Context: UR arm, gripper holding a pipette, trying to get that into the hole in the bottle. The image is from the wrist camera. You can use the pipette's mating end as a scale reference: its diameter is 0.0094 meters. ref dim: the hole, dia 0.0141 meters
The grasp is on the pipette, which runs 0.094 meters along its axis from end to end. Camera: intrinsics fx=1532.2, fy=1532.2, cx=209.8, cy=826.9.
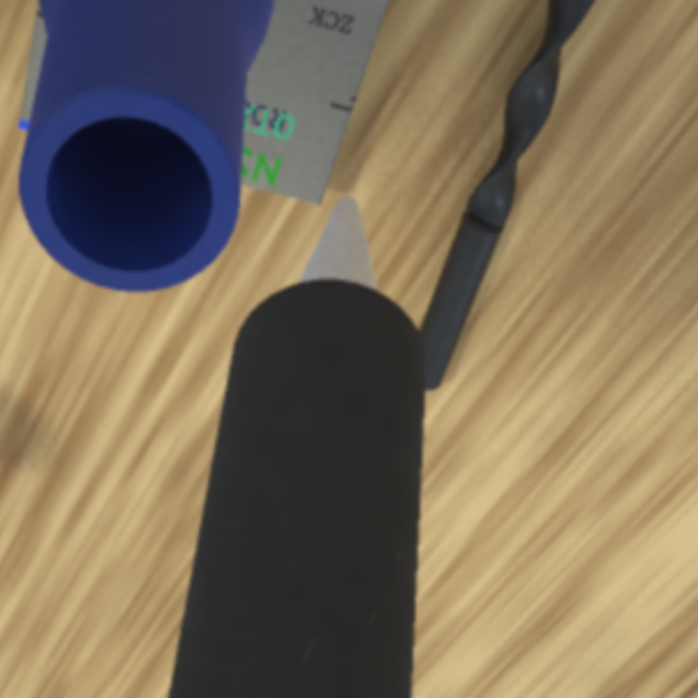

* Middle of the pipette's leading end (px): (347, 206)
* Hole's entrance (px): (129, 197)
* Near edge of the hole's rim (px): (128, 116)
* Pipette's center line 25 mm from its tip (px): (327, 379)
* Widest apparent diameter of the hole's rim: 169 px
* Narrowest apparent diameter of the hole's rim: 152 px
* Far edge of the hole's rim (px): (129, 271)
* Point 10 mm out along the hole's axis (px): (120, 266)
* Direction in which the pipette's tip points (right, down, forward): [0.12, -0.77, 0.63]
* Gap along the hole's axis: 0 mm
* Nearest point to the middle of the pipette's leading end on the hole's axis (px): (129, 199)
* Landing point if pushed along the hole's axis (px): (346, 204)
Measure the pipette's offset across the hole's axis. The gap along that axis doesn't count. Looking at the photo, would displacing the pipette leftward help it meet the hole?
Yes
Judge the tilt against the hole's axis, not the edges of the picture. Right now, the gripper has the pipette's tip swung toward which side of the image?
Right
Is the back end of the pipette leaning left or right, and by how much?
Left, 4°
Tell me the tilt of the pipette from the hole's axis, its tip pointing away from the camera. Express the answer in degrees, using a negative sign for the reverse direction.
3
